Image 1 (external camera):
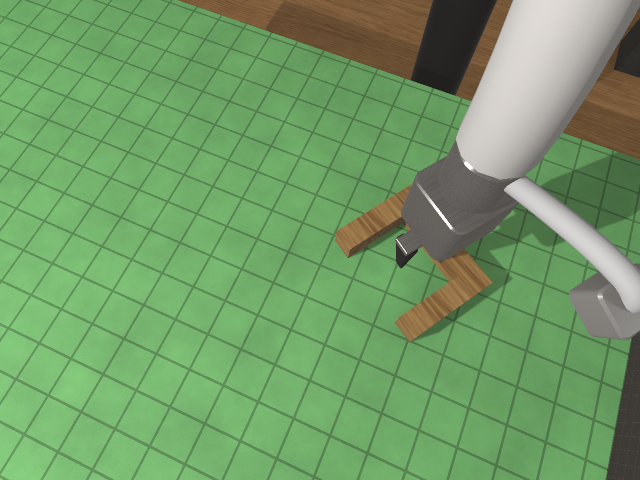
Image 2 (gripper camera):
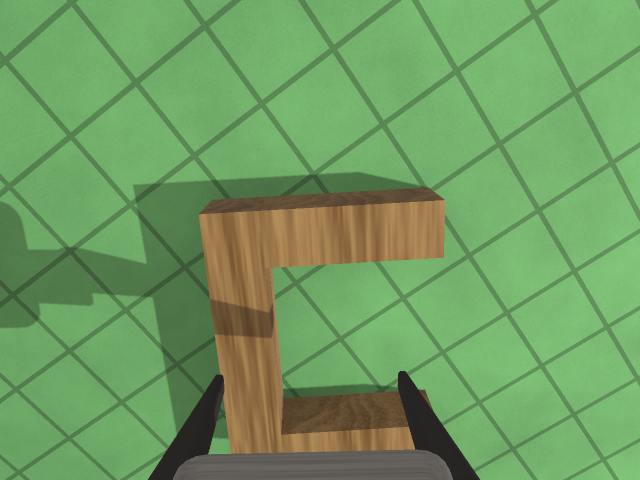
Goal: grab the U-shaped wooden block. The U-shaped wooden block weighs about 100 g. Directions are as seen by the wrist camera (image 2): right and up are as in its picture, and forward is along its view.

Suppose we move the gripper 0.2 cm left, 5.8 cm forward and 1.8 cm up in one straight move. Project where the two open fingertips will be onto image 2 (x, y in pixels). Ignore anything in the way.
[245, 309] and [375, 307]

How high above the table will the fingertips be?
-0.7 cm

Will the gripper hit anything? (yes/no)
yes
